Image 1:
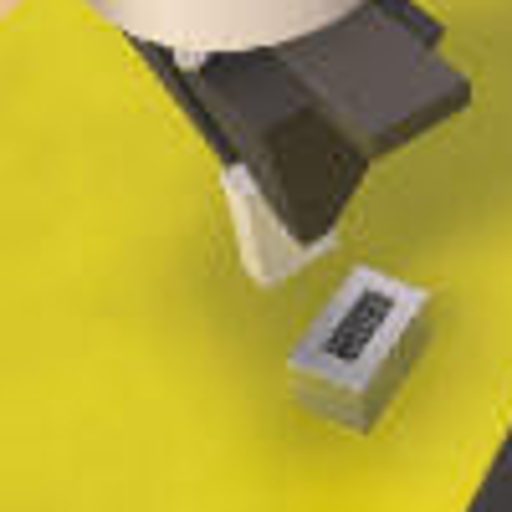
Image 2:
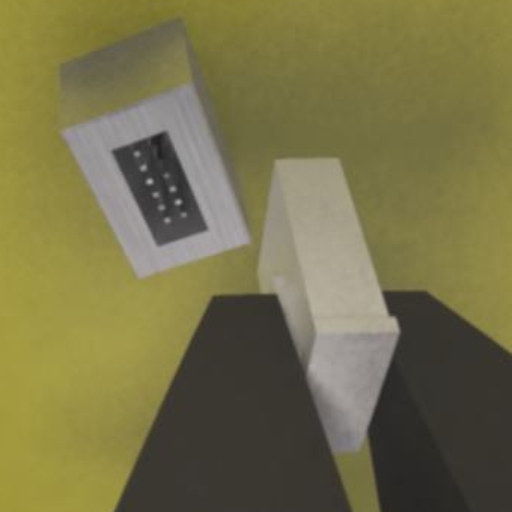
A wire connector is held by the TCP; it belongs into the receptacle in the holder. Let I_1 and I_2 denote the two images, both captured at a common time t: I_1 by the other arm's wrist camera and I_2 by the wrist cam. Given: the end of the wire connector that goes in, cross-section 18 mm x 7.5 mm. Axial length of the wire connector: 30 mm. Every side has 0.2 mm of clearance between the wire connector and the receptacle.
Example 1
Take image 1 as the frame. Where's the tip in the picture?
[291, 257]
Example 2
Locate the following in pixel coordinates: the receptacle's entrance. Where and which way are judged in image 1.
[359, 324]
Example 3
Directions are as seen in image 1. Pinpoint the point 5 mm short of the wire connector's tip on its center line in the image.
[288, 242]
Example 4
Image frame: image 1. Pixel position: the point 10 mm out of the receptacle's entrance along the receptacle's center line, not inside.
[355, 295]
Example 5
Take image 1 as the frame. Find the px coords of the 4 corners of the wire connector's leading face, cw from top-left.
[244, 269], [316, 225], [337, 245], [265, 291]
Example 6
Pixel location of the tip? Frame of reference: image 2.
[295, 217]
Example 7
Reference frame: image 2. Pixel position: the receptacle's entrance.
[162, 192]
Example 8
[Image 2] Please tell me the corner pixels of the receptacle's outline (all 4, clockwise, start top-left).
[110, 150], [167, 129], [209, 230], [157, 247]
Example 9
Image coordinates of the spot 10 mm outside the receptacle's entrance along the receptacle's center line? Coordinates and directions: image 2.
[167, 239]
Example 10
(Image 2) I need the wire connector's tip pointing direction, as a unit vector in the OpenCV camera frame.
[-0.01, -0.75, 0.66]
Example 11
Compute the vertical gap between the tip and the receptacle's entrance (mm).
11.7 mm
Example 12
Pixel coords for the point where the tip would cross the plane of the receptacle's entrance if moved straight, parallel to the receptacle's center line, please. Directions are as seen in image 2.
[280, 161]
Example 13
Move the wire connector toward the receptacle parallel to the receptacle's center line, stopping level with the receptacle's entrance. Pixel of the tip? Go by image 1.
[298, 291]
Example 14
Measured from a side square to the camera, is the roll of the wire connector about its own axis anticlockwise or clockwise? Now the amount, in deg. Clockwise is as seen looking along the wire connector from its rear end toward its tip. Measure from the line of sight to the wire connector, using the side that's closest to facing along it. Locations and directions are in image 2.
Clockwise, 19°
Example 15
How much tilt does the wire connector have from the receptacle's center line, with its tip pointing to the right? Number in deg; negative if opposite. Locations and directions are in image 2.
+1
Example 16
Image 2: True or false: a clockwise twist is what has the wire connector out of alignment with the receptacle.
True
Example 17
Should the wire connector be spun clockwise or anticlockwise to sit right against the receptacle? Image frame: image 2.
anticlockwise
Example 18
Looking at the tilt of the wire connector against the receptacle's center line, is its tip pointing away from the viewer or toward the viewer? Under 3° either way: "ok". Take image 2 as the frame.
ok
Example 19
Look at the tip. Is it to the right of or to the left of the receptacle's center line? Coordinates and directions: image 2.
Right
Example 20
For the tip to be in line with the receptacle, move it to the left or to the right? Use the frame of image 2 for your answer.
Left
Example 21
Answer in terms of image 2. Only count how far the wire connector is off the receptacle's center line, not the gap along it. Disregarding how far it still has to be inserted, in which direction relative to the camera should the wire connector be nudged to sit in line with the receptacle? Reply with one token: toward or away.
away
